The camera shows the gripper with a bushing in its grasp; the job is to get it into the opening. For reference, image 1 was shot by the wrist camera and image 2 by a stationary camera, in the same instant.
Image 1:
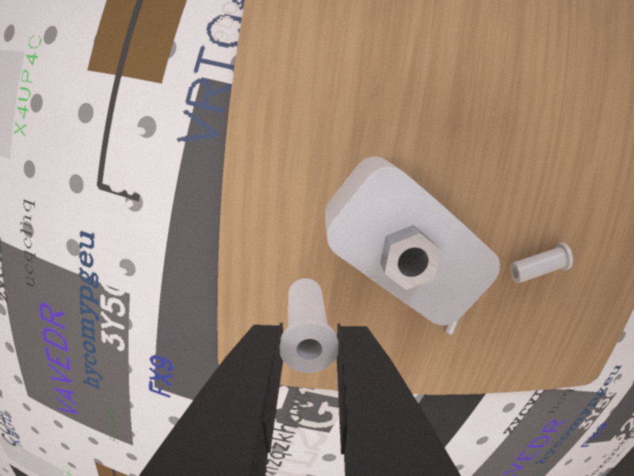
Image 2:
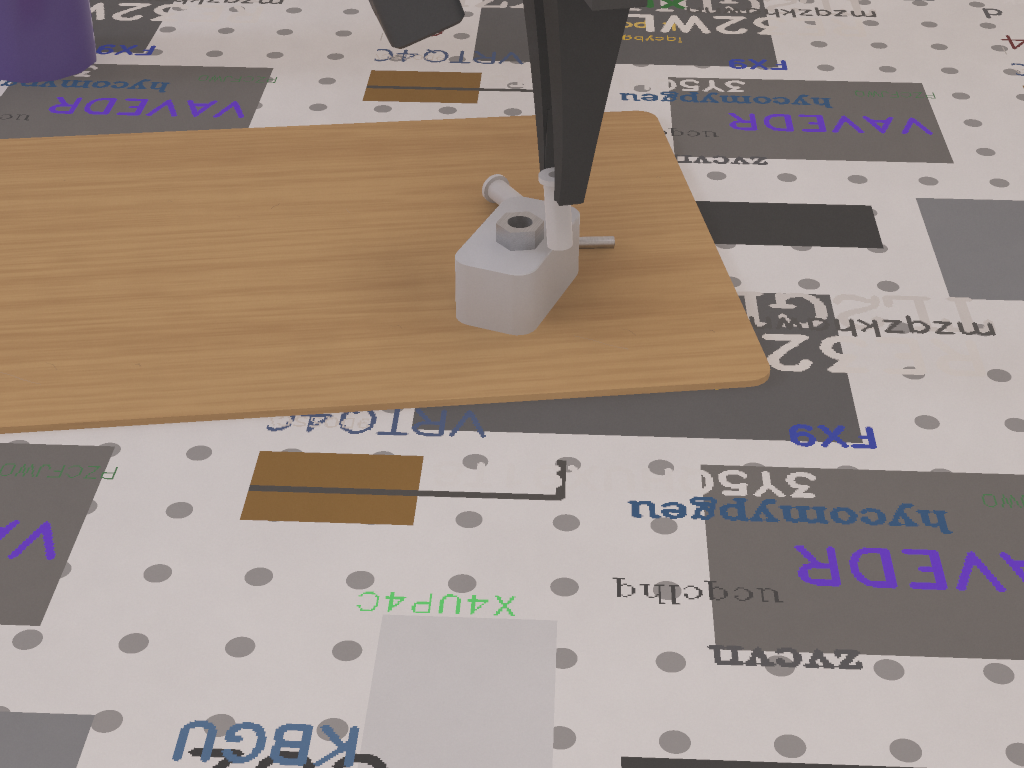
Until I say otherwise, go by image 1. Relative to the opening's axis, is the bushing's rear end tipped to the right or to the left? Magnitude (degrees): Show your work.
Leading end at [305, 293]
20 mm back along its center line: [307, 330]
If it were straight, that would be at [302, 334]
The difference has a component of 6.3 px to the right
At about 4.25 px/mm, that's 6.3 / 4.25 = 1.5 mm
Its rear end leans asin(1.5 / 20) = 4° that way, so its leading end points to the left
So: Right, 4°
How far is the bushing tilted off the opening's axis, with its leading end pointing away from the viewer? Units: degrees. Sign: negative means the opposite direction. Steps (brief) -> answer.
Leading end at [305, 293]
20 mm back along its center line: [307, 330]
If it were straight, that would be at [302, 334]
The difference has a component of 3.0 px toward the viewer
At about 3.61 px/mm, that's 3.0 / 3.61 = 0.8 mm
Its rear end leans asin(0.8 / 20) = 2° that way, so its leading end points away from the viewer
So: 2
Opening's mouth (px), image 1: [413, 262]
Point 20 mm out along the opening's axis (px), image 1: [432, 294]
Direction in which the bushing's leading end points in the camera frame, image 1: [-0.07, -0.28, 0.96]
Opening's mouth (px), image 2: [520, 221]
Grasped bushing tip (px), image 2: [560, 244]
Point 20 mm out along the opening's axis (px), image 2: [520, 174]
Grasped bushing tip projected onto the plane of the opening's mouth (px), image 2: [559, 260]
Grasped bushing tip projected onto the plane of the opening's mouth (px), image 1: [305, 283]
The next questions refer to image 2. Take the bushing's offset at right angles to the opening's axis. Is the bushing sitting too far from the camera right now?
No
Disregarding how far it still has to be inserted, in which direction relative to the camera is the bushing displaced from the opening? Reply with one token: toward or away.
toward
